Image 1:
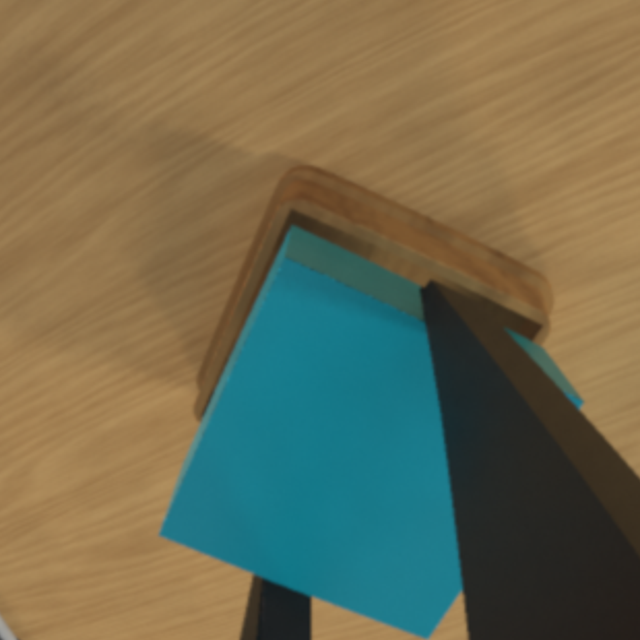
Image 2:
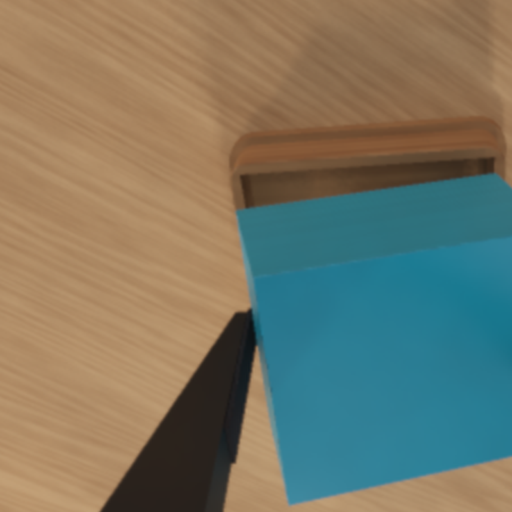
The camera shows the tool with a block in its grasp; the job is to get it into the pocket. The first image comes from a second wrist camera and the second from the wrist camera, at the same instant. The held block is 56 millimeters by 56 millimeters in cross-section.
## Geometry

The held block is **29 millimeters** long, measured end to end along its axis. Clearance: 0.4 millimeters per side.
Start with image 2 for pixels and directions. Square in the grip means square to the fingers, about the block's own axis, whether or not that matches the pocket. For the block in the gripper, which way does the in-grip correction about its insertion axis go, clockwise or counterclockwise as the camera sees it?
clockwise

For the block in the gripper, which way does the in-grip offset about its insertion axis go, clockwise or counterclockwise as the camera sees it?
counterclockwise

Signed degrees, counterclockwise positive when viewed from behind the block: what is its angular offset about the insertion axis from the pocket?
-2

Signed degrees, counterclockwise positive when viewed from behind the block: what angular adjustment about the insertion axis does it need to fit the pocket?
+2

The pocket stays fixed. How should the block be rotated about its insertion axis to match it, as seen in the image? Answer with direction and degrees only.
counterclockwise 2 degrees

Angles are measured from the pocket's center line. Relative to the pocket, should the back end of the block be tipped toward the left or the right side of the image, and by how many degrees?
Toward the left side, 14 degrees
